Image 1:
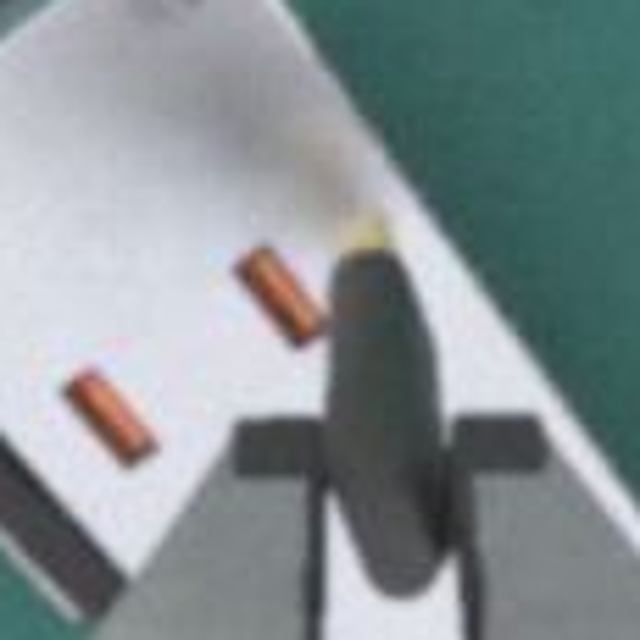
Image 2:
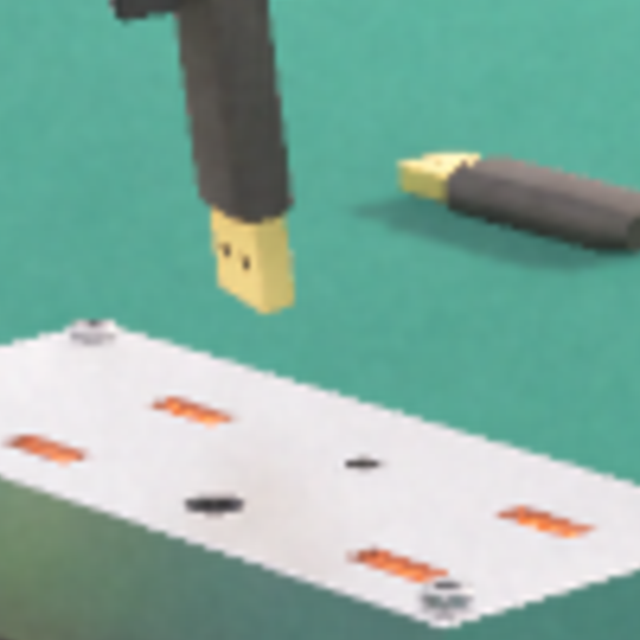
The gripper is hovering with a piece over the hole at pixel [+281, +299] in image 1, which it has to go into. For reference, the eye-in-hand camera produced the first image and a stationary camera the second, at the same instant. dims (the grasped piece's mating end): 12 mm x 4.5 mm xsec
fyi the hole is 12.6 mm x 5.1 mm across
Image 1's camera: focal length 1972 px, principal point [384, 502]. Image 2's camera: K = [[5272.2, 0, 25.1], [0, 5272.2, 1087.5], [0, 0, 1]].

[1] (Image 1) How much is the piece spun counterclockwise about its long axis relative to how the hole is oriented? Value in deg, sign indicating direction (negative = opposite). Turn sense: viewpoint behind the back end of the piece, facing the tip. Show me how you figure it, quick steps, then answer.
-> Across its tip, its midline runs from [360, 273] to [402, 259]
Matched to the hole, that would run from [362, 278] to [400, 255]
So it's rolled about 15° clockwise
So: -15
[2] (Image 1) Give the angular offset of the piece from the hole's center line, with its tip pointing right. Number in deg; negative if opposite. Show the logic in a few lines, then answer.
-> Tip at [381, 266]
50 mm back along its center line: [390, 528]
If it were straight, that would be at [474, 466]
The difference has a component of 100.6 px left
At about 12.8 px/mm, that's 100.6 / 12.8 = 7.9 mm
Its back end leans asin(7.9 / 50) = 9° that way, so its tip points right
So: +9
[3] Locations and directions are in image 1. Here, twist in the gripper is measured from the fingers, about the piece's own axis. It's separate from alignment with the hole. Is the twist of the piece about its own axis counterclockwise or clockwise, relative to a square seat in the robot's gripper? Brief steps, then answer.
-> Across its tip, its midline runs from [360, 273] to [402, 259]
Square in the fingers, that would run from [359, 266] to [403, 266]
So it's rolled about 18° counterclockwise
So: counterclockwise
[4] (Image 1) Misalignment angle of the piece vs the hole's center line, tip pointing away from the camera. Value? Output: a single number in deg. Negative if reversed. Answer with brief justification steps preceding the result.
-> Tip at [381, 266]
50 mm back along its center line: [390, 528]
If it were straight, that would be at [474, 466]
The difference has a component of 32.0 px away from the camera
At about 11.34 px/mm, that's 32.0 / 11.34 = 2.8 mm
Its back end leans asin(2.8 / 50) = 3° that way, so its tip points toward the camera
So: -3
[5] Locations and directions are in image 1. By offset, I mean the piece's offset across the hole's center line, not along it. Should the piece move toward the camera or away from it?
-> away
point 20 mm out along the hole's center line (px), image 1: [301, 366]
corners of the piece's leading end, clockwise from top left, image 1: [340, 221], [383, 207], [421, 310], [379, 323]
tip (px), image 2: [257, 295]
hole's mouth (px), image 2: [191, 410]
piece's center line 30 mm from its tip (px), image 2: [227, 61]
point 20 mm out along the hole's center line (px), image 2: [190, 249]
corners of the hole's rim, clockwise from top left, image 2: [141, 404], [173, 396], [241, 417], [210, 425]
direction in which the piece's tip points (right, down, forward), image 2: [0.14, 0.85, 0.50]
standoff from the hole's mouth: 12.0 mm
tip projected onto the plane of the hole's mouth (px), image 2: [258, 391]
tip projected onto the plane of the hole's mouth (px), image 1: [365, 231]
